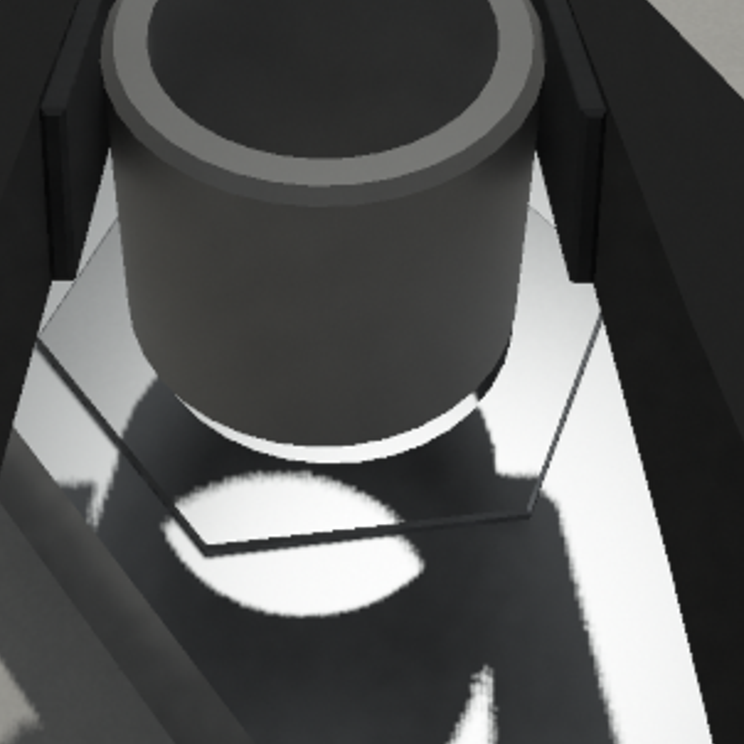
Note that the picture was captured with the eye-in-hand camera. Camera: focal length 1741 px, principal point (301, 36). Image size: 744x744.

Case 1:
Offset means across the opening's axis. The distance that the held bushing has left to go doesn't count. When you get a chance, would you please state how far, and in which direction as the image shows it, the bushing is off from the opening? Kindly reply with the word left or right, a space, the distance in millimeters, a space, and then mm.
left 0.7 mm
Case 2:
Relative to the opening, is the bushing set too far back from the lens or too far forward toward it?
Too far forward toward the lens, 10.3 mm.
